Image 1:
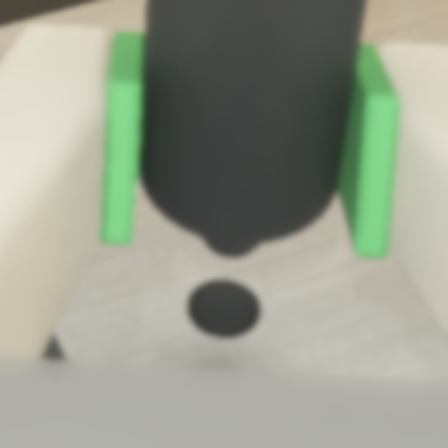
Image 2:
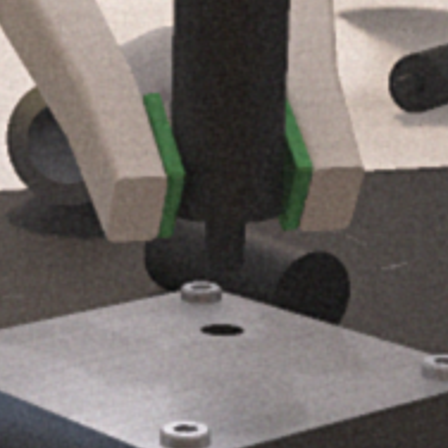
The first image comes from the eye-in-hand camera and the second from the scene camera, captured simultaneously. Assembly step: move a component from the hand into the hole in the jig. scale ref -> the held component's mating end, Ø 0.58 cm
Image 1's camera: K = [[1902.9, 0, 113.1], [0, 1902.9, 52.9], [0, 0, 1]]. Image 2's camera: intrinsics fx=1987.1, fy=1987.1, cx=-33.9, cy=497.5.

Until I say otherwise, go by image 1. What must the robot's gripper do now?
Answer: It's lined up and straight, so slide it straight in.
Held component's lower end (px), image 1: [231, 237]
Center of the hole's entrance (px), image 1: [223, 308]
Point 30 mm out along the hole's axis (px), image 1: [249, 58]
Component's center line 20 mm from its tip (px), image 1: [248, 65]
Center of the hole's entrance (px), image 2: [222, 330]
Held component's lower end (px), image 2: [223, 268]
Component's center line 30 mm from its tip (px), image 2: [229, 61]
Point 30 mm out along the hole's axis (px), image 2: [227, 127]
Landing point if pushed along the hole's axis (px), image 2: [222, 330]
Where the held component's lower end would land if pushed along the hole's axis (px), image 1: [223, 308]
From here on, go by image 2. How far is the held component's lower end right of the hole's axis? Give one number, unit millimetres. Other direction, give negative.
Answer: 0.0
